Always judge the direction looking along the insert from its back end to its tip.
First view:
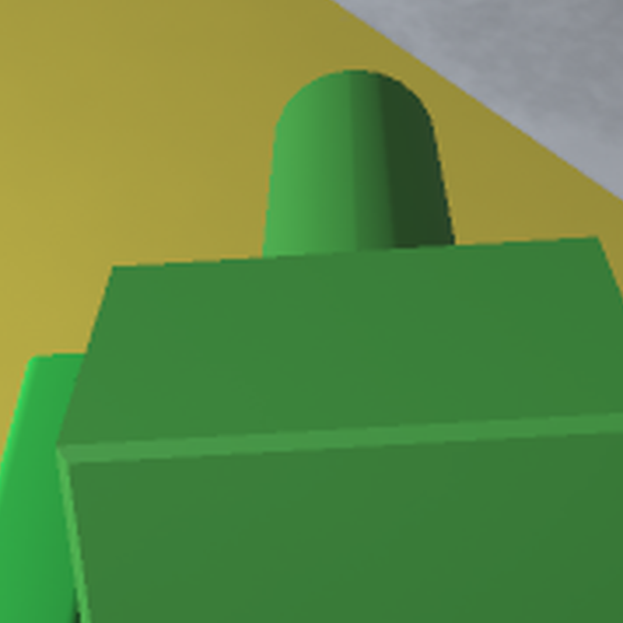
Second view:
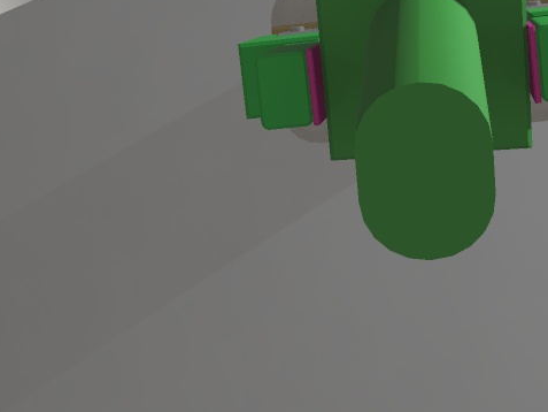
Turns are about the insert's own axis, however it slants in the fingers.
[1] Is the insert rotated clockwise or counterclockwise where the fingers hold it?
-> counterclockwise
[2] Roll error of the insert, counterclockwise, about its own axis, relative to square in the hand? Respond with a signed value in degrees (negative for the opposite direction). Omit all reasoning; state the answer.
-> 2.2
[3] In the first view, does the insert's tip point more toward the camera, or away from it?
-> away
